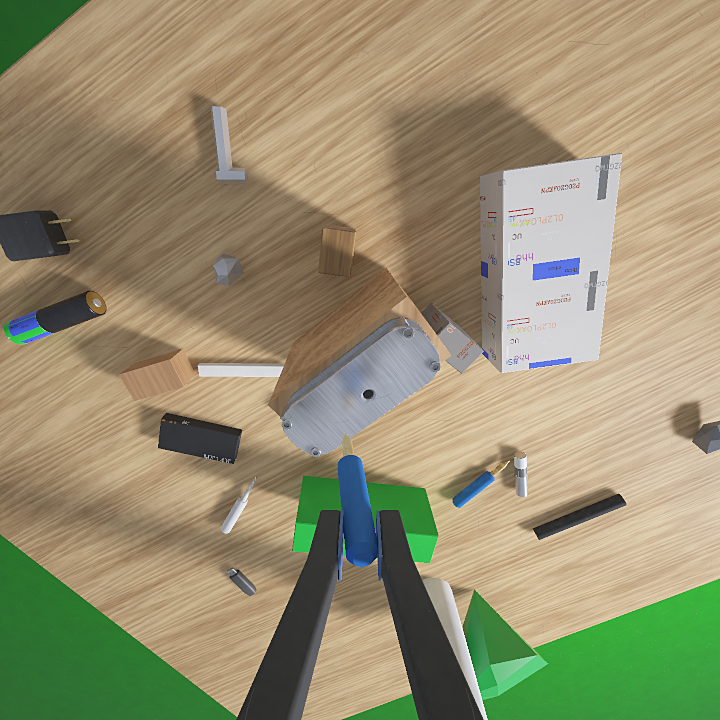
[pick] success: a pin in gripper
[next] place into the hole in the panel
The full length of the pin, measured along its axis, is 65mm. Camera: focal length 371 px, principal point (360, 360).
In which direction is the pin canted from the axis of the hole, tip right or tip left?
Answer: Left

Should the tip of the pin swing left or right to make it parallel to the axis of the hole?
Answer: Right

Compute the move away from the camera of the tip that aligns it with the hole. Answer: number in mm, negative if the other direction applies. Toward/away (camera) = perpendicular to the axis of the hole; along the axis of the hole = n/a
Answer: -14.0

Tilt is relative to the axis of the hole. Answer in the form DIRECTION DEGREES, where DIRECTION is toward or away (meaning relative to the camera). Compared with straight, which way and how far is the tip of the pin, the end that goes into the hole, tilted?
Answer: toward 3

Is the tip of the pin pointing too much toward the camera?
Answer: Yes
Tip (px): (345, 433)
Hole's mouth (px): (368, 395)
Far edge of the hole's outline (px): (368, 400)
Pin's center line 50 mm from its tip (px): (357, 519)
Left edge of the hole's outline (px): (362, 395)
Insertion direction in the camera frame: [-0.03, -0.37, 0.93]
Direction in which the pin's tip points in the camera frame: [-0.12, -0.41, 0.90]
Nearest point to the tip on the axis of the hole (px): (369, 405)
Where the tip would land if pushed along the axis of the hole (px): (345, 422)
